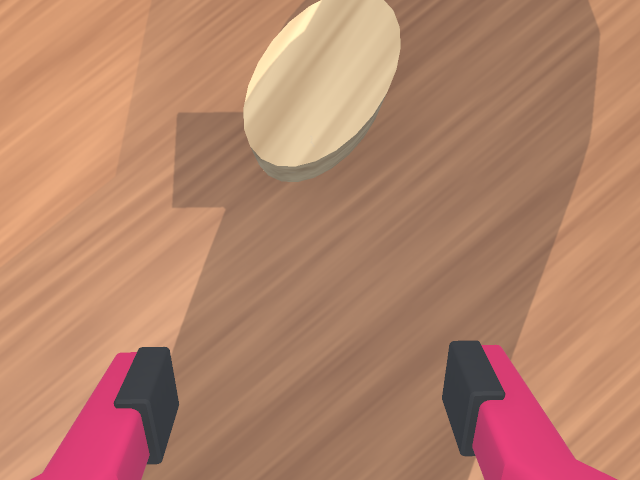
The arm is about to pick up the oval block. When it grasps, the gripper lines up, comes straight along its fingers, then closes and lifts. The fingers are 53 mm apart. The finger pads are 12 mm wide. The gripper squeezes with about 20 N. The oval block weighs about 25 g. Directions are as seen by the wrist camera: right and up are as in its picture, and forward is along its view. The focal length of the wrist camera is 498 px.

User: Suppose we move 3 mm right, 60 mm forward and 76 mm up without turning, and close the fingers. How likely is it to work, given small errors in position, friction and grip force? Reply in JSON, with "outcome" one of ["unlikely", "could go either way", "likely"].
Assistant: {"outcome": "likely"}

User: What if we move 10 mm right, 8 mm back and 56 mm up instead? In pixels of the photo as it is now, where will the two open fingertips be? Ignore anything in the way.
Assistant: (219, 77) and (511, 74)

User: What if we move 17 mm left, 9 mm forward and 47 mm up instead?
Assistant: (108, 145) and (356, 142)

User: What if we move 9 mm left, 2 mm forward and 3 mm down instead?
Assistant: (132, 389) and (397, 384)

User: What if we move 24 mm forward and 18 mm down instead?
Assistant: (203, 424) and (420, 419)

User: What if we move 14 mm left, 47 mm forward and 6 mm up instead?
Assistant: (174, 309) and (356, 306)

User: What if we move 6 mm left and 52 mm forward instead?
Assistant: (206, 328) and (383, 325)

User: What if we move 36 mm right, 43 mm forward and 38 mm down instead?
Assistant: (347, 469) and (534, 464)
